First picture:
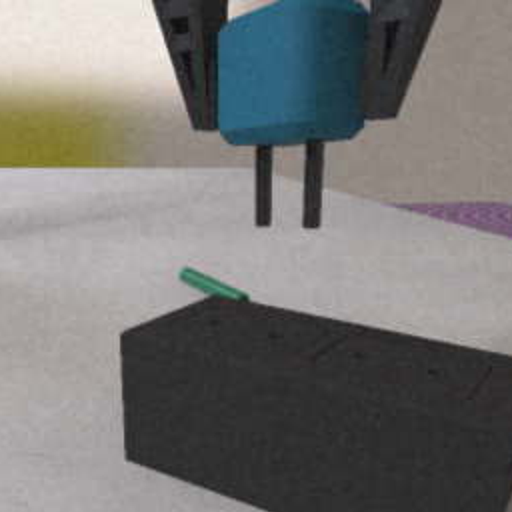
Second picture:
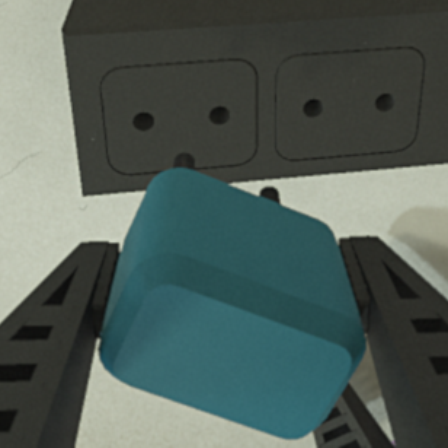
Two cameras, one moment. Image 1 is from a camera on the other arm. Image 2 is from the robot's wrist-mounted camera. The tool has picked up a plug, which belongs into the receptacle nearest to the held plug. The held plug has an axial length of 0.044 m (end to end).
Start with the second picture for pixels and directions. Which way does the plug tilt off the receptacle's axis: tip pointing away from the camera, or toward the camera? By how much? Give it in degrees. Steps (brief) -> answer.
If it were straight, the plug would be seen about 38° from end-on
It's seen about 32° from end-on
Its rear end leans 38 - 32 = 6° toward the camera, so its tip points away from the camera
Answer: away, 6°
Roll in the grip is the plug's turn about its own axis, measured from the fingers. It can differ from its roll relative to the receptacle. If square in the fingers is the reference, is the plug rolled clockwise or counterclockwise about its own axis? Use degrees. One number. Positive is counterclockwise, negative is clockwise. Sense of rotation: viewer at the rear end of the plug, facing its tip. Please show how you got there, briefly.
Across its tip, its midline runs from (175,157) to (278,197)
Square in the fingers, that would run from (170,178) to (283,176)
So it's rolled about 25° clockwise
Answer: -25
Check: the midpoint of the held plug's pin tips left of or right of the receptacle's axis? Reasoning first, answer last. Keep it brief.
Tip at (227,177), receptacle at (181,118)
Gap along the axis ≈ 26.9 mm
Pushed straight in, it lands at (213,109)
Its miss has a component of 32.5 px right
Scale that way ≈ 4.0 px/mm
Offset = 32.5 / 4.0 = 8.1 mm
Answer: right
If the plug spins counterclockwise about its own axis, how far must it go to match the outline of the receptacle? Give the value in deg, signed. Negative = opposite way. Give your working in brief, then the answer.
Across its tip, its midline runs from (175,157) to (278,197)
Matched to the receptacle, that would run from (170,178) to (283,176)
So it's rolled about 25° clockwise
Answer: 25
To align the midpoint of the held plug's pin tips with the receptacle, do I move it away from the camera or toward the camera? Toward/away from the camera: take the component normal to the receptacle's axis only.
away
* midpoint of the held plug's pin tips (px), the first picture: (285,227)
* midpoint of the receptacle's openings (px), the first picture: (247,329)
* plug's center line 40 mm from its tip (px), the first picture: (291,35)
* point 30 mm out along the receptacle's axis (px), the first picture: (255,211)
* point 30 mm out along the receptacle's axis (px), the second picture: (189,197)
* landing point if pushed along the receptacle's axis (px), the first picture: (276,333)
